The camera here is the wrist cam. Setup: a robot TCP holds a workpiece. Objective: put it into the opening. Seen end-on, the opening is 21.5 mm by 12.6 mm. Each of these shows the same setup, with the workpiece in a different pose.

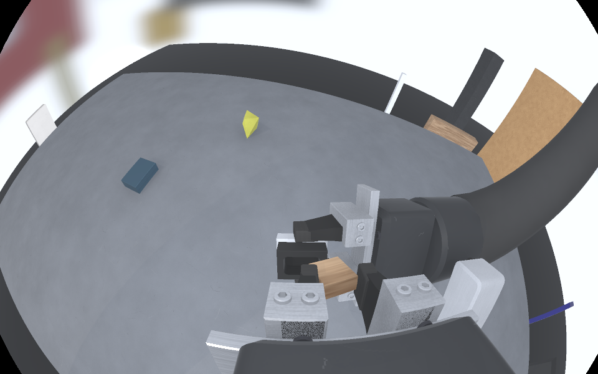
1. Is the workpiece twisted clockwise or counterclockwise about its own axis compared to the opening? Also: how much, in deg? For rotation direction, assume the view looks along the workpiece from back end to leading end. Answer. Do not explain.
counterclockwise, 5 deg
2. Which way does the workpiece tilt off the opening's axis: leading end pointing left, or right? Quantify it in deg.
left, 18 deg
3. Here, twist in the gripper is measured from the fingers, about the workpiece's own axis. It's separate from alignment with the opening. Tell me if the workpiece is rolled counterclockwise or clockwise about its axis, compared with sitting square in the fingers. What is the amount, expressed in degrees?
counterclockwise, 5 deg
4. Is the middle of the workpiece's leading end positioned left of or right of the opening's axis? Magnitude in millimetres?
right, 12.2 mm
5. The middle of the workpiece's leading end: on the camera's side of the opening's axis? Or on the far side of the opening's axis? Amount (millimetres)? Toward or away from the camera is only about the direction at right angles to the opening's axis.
camera's side, 3.4 mm
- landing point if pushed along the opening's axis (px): [322, 259]

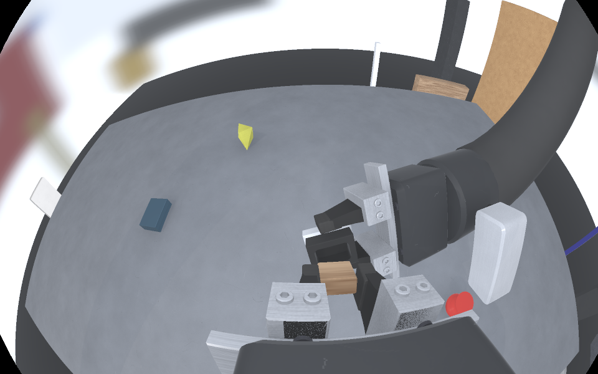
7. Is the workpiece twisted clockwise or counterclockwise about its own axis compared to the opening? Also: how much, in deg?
clockwise, 13 deg
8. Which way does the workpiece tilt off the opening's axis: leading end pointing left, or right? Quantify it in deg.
0 deg
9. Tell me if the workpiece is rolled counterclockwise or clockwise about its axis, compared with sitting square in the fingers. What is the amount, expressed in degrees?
counterclockwise, 4 deg
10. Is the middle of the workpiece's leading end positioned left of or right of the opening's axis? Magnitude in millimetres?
left, 1.7 mm
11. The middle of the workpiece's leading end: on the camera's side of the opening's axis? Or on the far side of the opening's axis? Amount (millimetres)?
far side, 0.7 mm
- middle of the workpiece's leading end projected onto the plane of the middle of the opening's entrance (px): [330, 256]

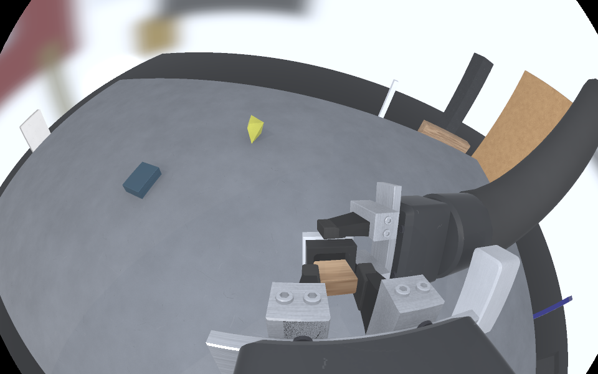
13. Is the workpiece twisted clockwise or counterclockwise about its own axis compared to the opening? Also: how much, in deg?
clockwise, 1 deg
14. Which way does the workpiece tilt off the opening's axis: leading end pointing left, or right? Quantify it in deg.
left, 3 deg
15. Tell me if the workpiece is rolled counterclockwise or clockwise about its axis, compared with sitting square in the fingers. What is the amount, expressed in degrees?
0 deg
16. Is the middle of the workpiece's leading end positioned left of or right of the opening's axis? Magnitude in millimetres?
left, 2.0 mm
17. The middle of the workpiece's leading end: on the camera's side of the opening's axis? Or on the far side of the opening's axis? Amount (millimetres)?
camera's side, 1.6 mm
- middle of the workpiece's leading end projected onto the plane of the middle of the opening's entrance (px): [327, 261]

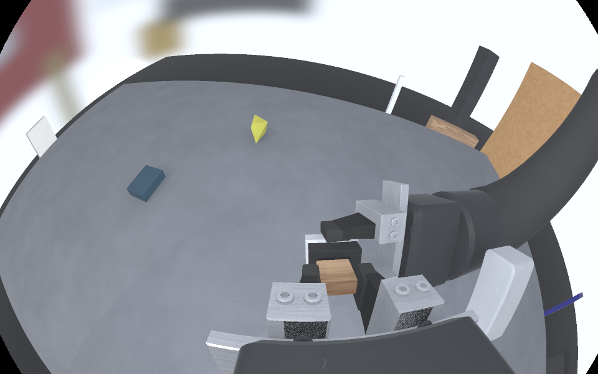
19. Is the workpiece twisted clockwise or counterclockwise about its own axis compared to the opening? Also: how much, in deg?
0 deg
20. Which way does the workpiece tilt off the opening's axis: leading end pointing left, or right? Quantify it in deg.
0 deg
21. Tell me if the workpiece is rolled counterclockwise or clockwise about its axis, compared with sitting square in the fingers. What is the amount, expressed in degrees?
counterclockwise, 2 deg
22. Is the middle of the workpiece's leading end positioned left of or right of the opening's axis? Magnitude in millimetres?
left, 1.4 mm
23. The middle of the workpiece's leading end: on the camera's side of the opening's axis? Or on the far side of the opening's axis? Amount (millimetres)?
camera's side, 1.0 mm
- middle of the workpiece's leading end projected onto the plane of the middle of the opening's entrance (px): [332, 266]

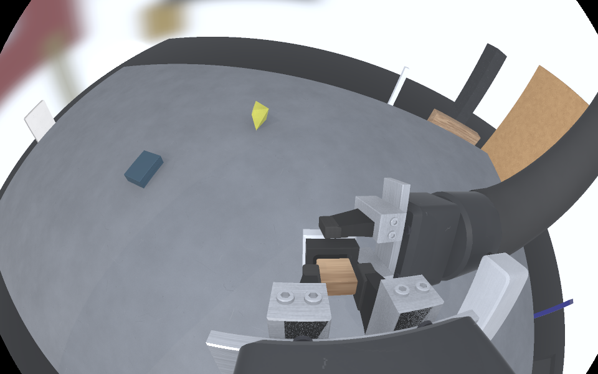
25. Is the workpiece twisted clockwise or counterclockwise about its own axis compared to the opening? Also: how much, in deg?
0 deg
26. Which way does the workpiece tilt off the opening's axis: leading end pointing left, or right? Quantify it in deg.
0 deg
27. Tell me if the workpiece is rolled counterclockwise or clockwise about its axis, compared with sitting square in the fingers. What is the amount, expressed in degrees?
0 deg
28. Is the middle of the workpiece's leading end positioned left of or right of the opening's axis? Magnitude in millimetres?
0.0 mm
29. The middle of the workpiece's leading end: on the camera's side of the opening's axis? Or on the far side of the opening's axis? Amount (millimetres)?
0.0 mm
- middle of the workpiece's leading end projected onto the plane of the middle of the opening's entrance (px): [332, 264]

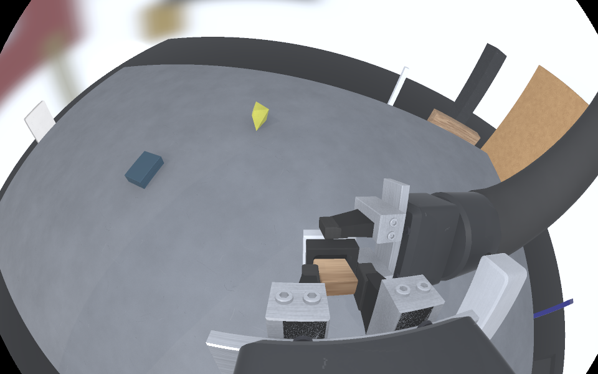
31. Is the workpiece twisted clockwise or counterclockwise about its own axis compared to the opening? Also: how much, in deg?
clockwise, 5 deg
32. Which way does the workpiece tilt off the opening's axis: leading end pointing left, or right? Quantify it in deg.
left, 7 deg
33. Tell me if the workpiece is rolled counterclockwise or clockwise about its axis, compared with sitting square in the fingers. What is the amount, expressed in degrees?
clockwise, 5 deg
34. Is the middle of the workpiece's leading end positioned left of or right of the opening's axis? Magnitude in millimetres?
left, 2.0 mm
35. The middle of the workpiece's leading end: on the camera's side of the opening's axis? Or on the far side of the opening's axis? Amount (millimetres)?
camera's side, 1.2 mm
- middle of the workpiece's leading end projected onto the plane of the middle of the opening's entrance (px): [328, 263]

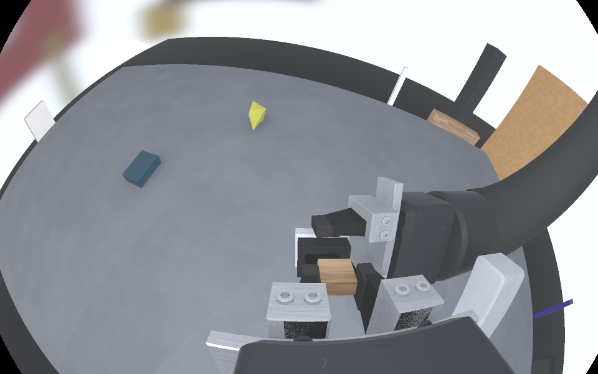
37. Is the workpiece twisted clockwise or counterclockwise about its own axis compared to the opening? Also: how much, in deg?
0 deg
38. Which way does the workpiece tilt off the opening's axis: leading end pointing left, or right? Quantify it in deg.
right, 2 deg
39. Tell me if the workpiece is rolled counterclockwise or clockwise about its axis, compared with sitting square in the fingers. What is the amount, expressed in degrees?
0 deg
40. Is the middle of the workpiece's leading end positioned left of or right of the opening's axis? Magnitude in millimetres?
right, 5.1 mm
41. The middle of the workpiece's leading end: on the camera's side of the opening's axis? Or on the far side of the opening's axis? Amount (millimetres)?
far side, 1.6 mm
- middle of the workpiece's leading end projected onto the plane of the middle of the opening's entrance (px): [333, 263]
